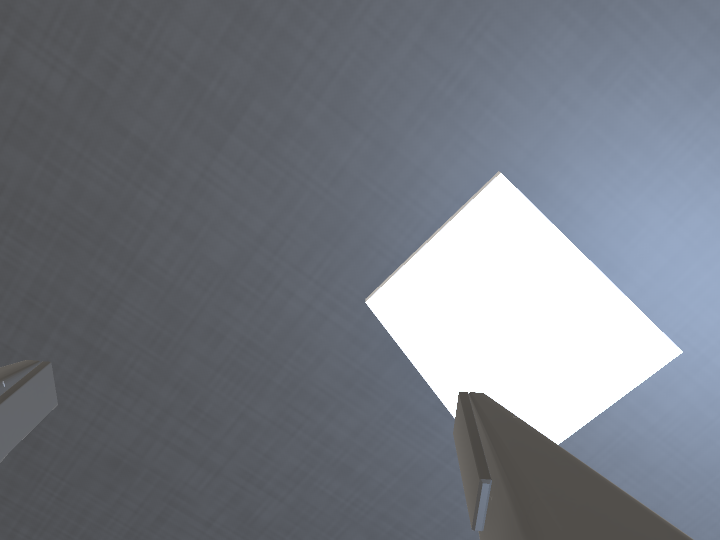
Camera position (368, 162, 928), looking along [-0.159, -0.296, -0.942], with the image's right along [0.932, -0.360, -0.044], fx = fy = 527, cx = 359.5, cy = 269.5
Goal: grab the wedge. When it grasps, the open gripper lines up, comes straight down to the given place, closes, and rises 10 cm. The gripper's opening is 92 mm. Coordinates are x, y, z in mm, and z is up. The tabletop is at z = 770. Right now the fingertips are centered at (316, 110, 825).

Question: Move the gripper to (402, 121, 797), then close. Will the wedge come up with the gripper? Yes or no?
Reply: No
